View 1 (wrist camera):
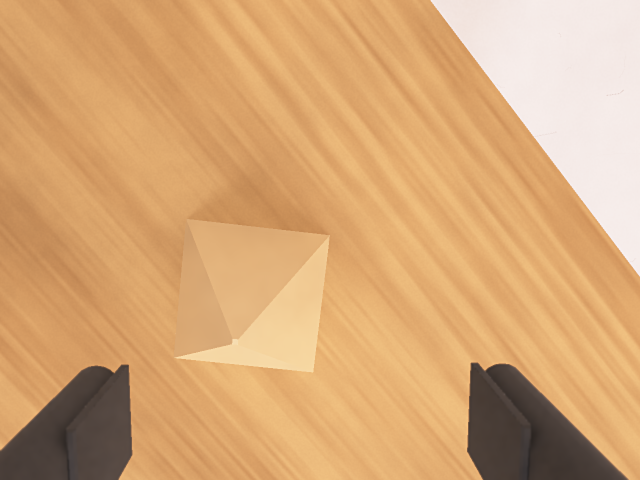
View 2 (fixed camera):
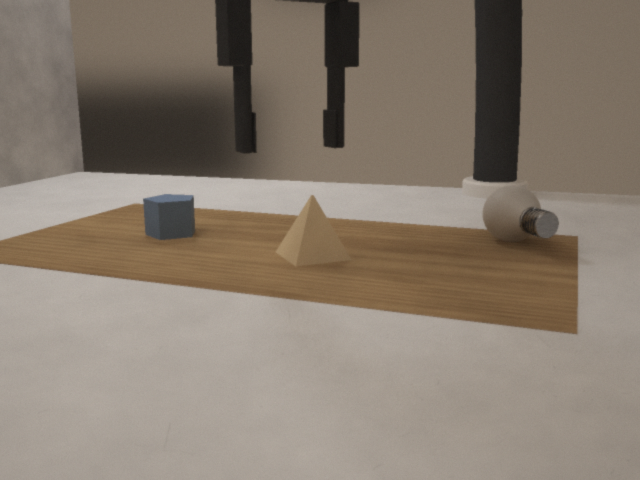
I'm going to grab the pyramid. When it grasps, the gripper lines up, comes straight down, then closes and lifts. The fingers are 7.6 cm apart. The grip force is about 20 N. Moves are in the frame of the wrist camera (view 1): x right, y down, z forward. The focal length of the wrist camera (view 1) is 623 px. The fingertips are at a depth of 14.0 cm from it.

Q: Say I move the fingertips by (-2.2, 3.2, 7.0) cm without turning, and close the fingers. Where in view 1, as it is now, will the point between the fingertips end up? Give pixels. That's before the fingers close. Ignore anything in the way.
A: (242, 448)

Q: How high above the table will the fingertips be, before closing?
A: 3.3 cm

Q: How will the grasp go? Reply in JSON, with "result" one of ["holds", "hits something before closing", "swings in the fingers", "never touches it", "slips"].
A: {"result": "never touches it"}
